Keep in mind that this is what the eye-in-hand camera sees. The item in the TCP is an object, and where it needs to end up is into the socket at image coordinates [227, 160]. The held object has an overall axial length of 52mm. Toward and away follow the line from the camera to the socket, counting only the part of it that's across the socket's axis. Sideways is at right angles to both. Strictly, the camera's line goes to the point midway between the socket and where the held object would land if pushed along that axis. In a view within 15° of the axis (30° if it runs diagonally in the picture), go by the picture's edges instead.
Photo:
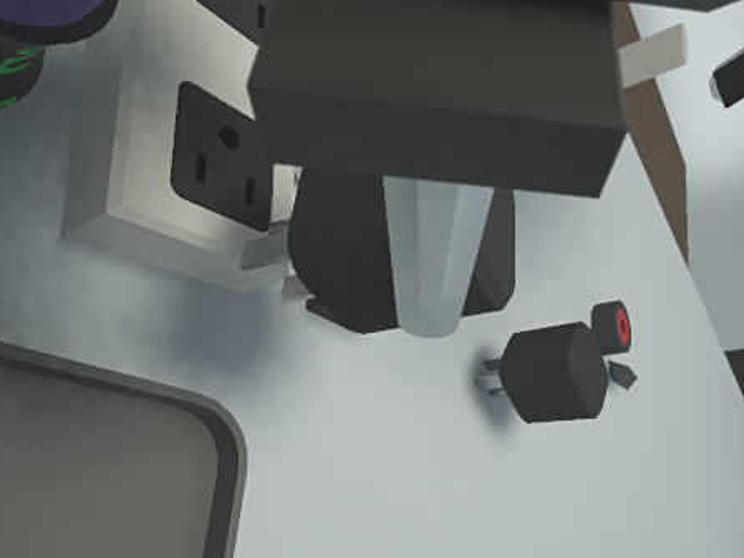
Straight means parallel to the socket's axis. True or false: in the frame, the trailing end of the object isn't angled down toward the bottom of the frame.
False
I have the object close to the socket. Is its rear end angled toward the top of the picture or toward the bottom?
Bottom
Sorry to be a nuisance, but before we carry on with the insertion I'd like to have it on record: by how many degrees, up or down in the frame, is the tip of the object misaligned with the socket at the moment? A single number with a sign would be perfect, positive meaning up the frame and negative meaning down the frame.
+5.6°
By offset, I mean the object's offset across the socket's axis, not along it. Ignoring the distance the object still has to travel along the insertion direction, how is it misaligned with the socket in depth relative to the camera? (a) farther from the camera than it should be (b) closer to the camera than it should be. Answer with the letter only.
b
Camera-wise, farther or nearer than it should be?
Nearer
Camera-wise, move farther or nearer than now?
Farther
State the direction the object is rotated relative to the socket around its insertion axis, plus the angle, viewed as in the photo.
clockwise, 15.2°
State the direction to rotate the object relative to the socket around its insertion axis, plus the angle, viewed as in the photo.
counterclockwise, 15.2°
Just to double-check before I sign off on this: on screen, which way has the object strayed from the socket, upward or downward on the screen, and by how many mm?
Downward, 21.4 mm
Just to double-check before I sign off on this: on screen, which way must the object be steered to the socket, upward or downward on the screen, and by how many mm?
Upward, 21.4 mm
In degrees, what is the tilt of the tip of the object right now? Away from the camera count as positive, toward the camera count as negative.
-11.0°
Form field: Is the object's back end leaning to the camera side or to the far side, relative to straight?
The back end leans 11.0° to the far side.
